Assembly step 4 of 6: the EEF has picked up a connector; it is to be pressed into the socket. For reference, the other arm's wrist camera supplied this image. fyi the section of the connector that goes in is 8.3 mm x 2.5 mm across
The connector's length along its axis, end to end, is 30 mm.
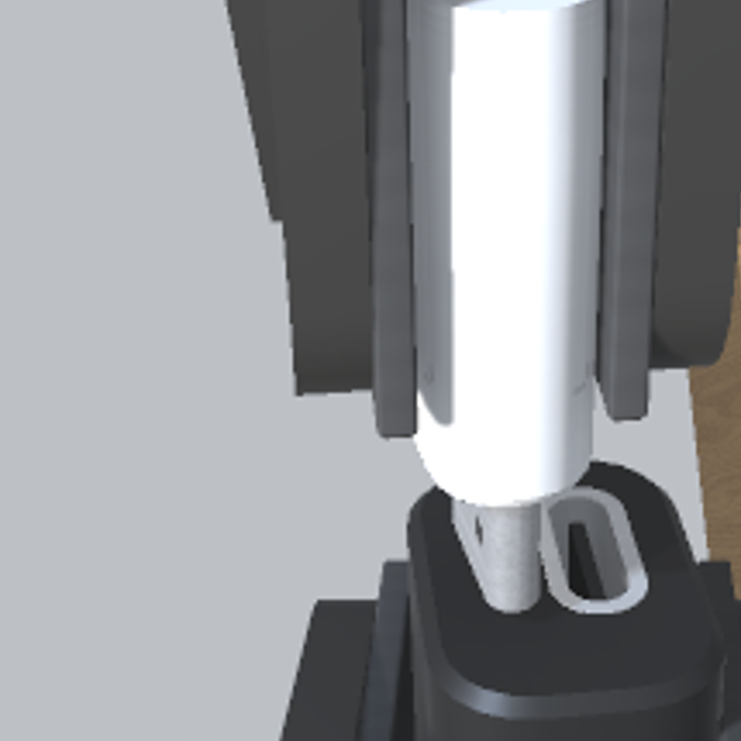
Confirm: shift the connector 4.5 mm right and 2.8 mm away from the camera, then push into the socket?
No. Twist the connector 8.2 degrees clockwise, as seen from its tail end. Then make that move, and guide it straight in.
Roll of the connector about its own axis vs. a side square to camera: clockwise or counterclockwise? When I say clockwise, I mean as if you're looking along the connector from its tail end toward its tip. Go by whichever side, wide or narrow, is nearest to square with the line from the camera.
Counterclockwise
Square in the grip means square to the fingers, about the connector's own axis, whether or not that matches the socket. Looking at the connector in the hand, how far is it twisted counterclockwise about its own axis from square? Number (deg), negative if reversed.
+8.2
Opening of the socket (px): (587, 547)
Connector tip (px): (495, 560)
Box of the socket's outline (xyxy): [548, 497, 629, 602]
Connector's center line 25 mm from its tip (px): (496, 71)
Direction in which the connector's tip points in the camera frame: [-0.01, 0.85, 0.52]
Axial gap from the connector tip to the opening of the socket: 1.2 mm
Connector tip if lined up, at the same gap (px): (588, 527)
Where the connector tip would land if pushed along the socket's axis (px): (495, 581)
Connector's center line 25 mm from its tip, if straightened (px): (490, 63)
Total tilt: 2.0 degrees
